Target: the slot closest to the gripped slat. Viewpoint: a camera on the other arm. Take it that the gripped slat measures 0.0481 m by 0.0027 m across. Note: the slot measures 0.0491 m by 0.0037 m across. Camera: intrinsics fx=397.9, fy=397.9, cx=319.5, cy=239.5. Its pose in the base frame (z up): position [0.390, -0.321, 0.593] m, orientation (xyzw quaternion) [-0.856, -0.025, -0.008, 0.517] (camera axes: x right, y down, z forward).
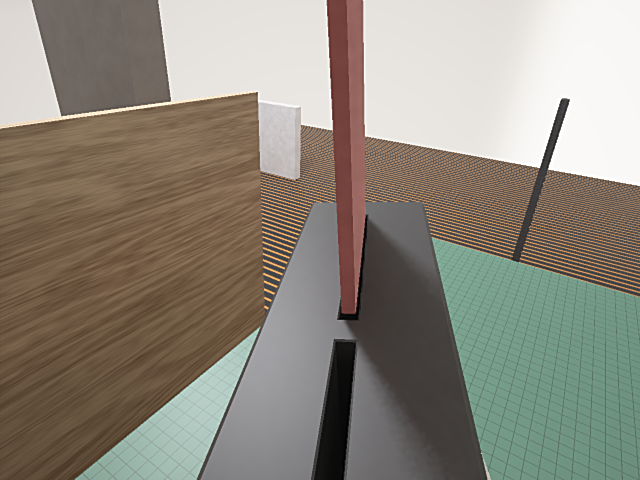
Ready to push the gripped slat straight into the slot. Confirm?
Yes. It's lined up and straight, so push it straight in.
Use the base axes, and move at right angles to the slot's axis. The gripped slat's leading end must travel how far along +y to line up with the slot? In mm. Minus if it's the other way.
0.0
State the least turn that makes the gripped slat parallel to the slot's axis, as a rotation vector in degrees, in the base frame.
[0, 0, 0]
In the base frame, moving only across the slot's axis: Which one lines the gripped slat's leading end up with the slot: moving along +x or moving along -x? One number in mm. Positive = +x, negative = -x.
0.0
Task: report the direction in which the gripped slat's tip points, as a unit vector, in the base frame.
[0.10, -0.01, -0.99]
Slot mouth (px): [356, 255]
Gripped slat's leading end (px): [356, 252]
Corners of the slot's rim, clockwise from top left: [355, 214], [367, 214], [358, 319], [338, 318]
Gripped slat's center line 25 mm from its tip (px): [353, 151]
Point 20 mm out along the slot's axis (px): [354, 176]
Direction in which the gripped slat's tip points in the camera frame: [0.06, 0.89, 0.45]
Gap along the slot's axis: 0.8 mm
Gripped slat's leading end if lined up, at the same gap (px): [356, 252]
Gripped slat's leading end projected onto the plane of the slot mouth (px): [356, 255]
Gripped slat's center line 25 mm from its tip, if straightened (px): [353, 151]
